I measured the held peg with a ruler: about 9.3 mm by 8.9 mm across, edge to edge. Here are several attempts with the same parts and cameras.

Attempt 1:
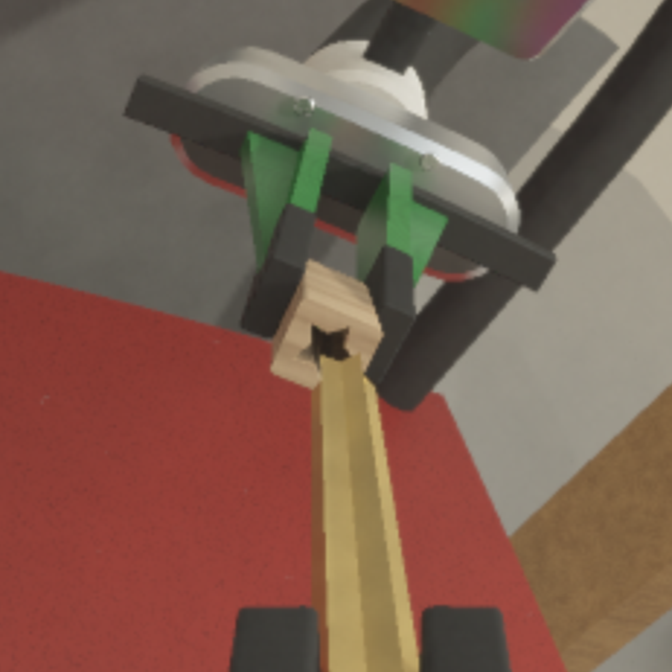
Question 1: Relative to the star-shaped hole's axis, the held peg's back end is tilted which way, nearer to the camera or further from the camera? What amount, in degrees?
2° further
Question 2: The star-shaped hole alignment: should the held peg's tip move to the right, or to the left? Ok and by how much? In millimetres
1.8 mm left
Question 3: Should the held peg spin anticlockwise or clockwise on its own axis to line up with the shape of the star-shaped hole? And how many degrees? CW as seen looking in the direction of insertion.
11° clockwise
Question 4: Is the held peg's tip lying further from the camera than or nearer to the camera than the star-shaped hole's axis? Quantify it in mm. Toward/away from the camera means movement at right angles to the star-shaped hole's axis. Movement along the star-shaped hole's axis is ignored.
0.3 mm further

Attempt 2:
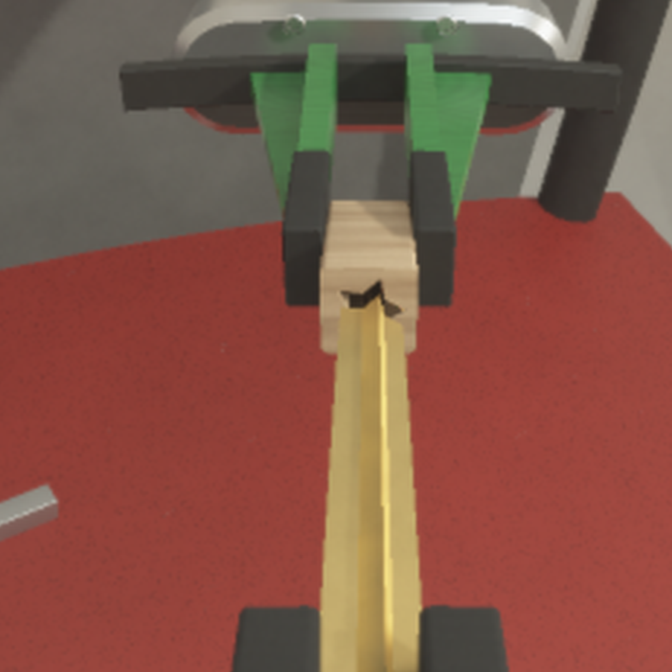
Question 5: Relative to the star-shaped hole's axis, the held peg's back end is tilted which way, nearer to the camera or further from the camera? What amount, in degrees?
0°
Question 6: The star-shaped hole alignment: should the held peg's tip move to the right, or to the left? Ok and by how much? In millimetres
0.0 mm
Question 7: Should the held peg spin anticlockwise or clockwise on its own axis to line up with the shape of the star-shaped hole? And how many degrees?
0°
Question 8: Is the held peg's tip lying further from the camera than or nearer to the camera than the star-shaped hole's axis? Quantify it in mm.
0.0 mm

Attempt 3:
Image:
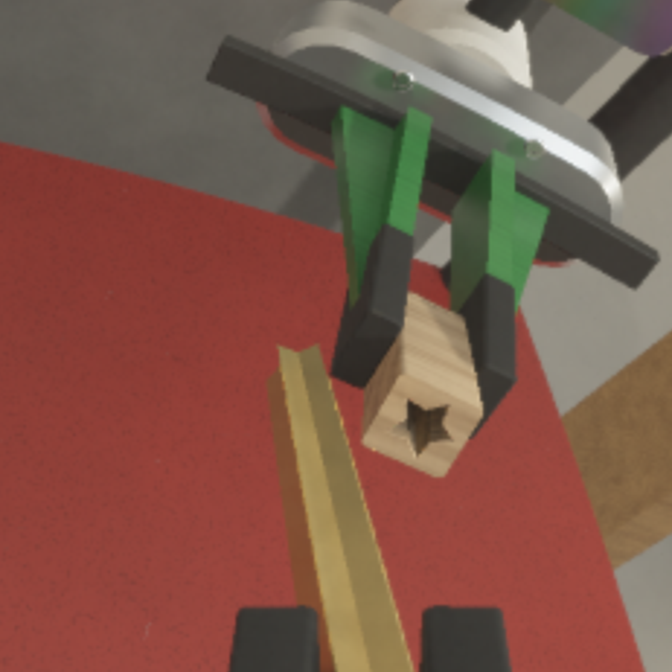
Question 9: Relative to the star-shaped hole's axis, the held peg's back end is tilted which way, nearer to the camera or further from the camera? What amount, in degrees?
5° nearer
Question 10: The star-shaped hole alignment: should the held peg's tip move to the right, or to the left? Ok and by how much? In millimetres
18.6 mm right
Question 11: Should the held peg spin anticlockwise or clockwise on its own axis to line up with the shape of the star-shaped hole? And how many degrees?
7° clockwise
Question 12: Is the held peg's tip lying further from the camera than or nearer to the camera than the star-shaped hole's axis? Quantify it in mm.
9.9 mm nearer

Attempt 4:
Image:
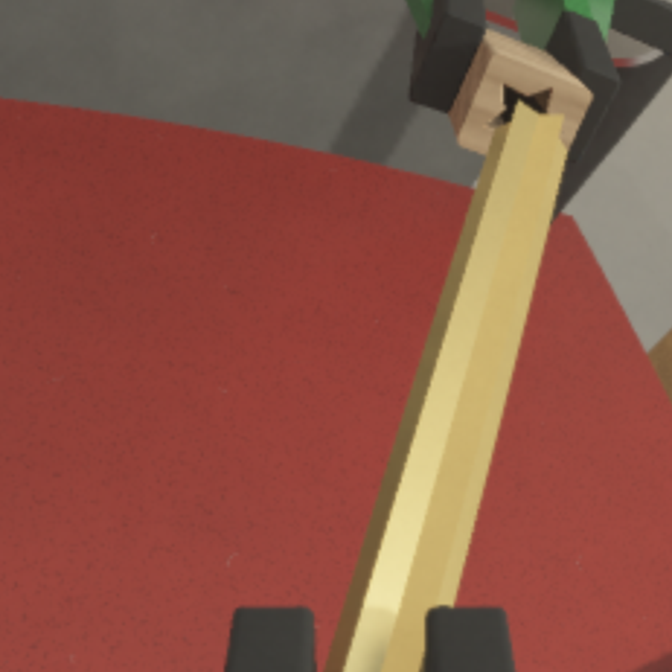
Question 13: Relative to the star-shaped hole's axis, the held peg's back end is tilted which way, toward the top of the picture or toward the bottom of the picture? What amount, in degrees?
25° down
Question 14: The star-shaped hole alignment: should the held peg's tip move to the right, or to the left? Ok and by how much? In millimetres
0.0 mm
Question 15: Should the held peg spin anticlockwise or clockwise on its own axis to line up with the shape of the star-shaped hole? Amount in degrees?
9° anticlockwise
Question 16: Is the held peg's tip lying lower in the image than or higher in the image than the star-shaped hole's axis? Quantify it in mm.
0.0 mm

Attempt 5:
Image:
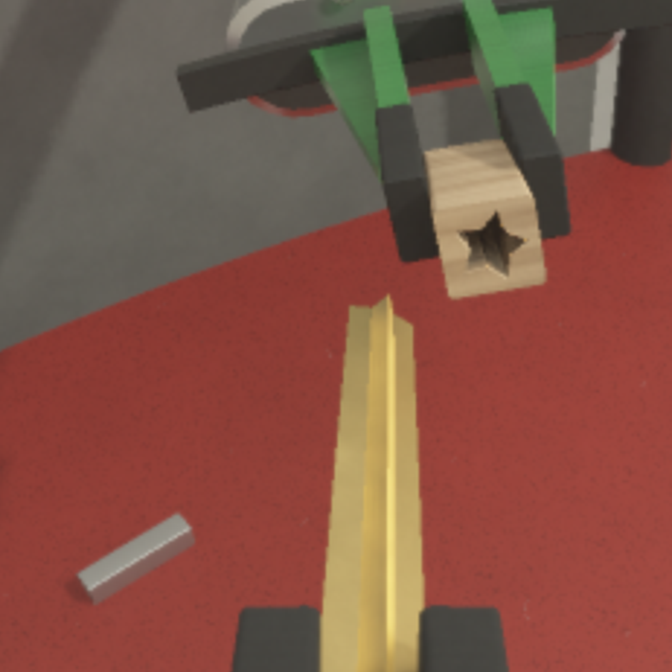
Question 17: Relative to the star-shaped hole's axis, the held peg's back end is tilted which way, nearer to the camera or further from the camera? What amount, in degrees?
0°
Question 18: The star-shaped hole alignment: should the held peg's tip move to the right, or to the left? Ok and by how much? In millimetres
17.3 mm right
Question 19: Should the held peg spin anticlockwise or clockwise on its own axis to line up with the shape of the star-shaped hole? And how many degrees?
12° anticlockwise
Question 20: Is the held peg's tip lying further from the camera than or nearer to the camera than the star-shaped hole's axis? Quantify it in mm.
8.9 mm further

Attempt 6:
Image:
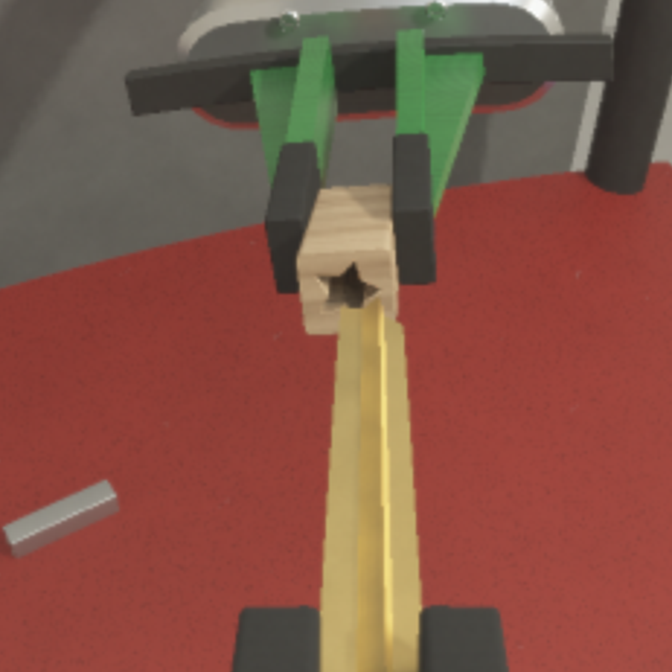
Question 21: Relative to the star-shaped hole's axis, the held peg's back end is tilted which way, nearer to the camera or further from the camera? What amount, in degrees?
1° nearer
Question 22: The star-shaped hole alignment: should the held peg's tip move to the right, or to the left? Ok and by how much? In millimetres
3.9 mm left
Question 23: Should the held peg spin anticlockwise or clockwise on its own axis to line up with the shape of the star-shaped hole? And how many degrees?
5° anticlockwise

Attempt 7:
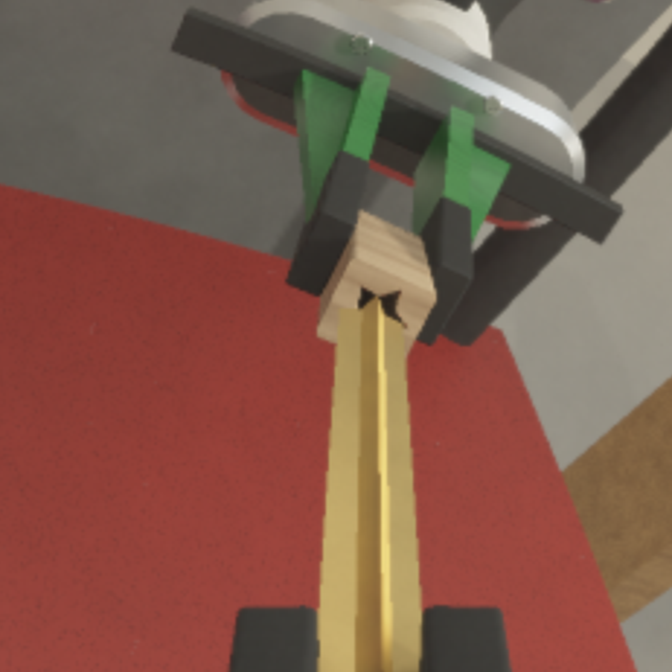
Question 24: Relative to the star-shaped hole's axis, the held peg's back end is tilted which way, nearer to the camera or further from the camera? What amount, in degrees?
4° further
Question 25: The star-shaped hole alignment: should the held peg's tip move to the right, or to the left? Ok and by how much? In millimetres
1.2 mm right
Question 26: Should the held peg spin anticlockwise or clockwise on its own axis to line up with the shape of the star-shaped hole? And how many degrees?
27° clockwise
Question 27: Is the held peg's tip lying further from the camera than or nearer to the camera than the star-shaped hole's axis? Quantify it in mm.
1.2 mm nearer

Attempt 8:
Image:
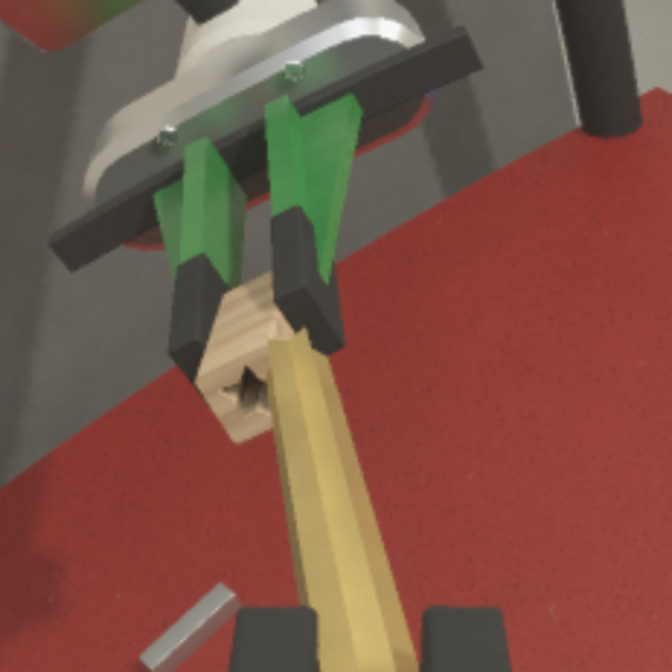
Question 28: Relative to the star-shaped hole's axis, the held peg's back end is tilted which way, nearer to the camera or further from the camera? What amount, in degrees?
5° nearer
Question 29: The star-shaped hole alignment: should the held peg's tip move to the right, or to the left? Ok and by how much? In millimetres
5.2 mm left
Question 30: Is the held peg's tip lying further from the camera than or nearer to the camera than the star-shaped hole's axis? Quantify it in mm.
13.2 mm nearer
